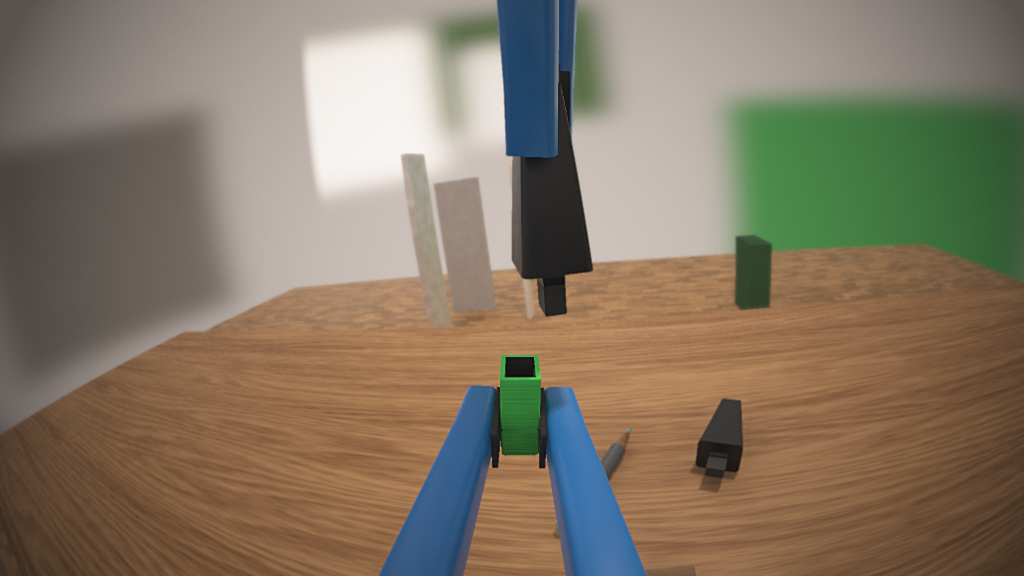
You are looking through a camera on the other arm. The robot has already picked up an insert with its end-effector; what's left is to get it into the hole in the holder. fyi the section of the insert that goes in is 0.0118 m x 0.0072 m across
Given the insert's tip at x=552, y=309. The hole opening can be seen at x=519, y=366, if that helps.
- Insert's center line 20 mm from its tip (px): x=548, y=252
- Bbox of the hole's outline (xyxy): [504, 356, 535, 377]
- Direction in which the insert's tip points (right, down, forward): [0.08, 0.95, 0.31]
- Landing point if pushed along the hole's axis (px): x=551, y=337

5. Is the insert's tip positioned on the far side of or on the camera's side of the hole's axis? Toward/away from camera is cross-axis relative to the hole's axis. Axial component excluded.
Far side

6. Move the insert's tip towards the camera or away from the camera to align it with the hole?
Towards

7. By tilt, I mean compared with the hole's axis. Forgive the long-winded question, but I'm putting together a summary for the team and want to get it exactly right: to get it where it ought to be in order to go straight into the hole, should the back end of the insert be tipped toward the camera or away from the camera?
Away

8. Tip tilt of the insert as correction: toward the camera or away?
As correction, the tip should be tilted 1.9° toward the camera.

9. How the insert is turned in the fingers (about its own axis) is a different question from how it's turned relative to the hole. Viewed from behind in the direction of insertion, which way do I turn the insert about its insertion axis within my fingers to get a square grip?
Clockwise

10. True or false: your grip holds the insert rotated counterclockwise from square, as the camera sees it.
True

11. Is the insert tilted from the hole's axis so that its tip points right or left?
Right

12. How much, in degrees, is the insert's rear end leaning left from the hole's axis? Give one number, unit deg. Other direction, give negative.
4.8

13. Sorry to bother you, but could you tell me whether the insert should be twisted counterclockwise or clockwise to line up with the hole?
Clockwise

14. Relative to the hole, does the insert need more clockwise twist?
Yes.

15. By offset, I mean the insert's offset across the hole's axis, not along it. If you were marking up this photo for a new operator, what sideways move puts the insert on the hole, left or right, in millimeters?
Left, 10.0 mm

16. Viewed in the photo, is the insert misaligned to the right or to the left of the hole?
Right
